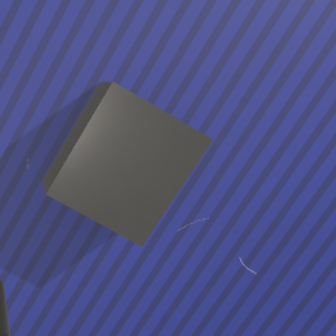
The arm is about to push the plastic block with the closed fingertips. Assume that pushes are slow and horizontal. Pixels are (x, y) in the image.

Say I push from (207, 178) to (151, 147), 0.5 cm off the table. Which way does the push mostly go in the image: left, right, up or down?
left

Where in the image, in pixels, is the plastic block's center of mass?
(120, 161)

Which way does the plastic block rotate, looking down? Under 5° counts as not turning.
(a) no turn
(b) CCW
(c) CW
b
